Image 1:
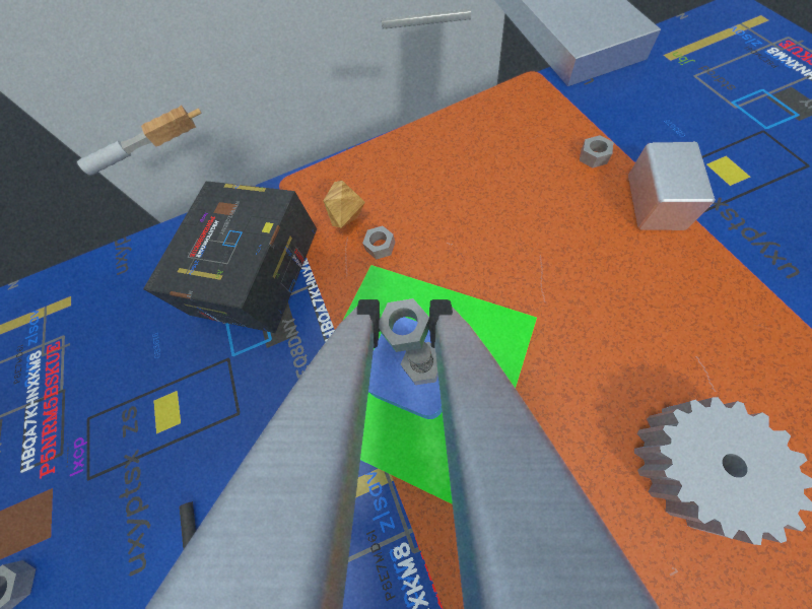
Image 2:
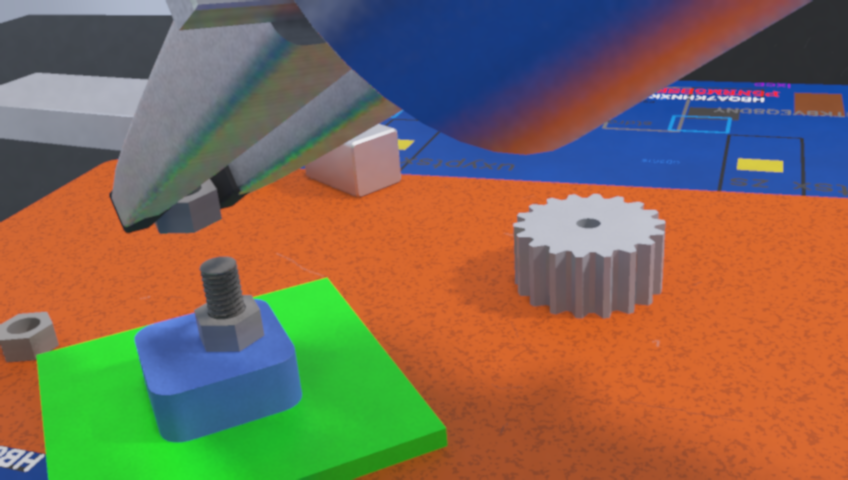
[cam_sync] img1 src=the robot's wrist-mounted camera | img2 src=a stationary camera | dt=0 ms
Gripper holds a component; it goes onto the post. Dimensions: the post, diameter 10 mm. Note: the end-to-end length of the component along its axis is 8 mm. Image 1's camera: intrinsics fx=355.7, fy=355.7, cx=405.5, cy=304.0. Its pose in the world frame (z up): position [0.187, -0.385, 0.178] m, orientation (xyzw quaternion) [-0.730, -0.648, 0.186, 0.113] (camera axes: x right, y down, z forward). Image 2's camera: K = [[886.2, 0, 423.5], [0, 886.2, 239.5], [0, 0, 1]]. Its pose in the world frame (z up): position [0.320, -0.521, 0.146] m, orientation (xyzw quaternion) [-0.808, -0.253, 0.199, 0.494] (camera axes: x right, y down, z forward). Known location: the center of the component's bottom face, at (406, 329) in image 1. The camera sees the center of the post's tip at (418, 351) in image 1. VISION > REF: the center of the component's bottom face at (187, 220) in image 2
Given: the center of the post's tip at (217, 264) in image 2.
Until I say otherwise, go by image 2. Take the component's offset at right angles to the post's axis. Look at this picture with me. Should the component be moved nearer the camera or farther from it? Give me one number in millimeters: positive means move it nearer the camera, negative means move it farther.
+2.5 mm

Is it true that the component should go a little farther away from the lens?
No

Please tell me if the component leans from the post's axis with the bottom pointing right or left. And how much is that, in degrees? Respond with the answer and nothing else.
0°

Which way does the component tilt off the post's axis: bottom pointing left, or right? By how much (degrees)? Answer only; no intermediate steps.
0°

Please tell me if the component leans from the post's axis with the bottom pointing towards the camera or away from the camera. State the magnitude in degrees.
0°

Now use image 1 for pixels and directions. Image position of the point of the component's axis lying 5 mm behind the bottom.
(404, 324)

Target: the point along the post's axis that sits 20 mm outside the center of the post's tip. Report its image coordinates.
(413, 335)

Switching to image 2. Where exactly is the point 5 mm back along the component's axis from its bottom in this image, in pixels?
(184, 202)

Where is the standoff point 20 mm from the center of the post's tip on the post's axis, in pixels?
(204, 194)

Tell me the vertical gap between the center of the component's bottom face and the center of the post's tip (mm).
12.7

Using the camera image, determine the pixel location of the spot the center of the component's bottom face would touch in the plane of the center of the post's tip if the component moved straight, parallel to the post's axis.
(196, 264)

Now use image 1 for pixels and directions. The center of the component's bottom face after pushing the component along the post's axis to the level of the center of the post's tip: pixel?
(410, 340)

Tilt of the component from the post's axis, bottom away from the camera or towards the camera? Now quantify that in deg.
0°

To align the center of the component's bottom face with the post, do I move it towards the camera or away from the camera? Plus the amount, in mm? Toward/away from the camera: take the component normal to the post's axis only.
5.6 mm towards

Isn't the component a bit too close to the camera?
No
